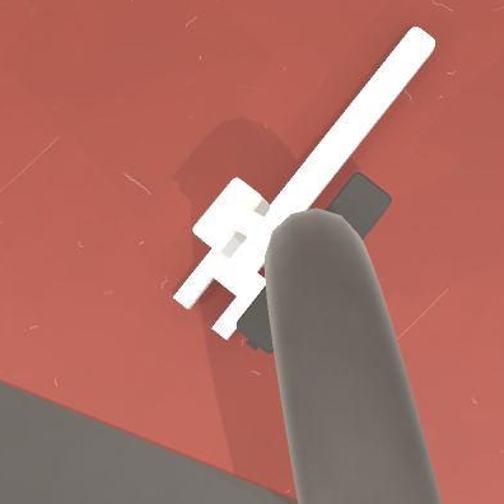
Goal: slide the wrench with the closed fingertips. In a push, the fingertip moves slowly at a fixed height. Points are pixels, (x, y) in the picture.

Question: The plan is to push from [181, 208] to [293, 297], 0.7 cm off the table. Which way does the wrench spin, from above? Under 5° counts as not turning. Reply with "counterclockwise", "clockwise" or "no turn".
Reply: counterclockwise

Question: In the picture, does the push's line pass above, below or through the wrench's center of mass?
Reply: Below it

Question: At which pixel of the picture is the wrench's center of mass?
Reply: [304, 188]
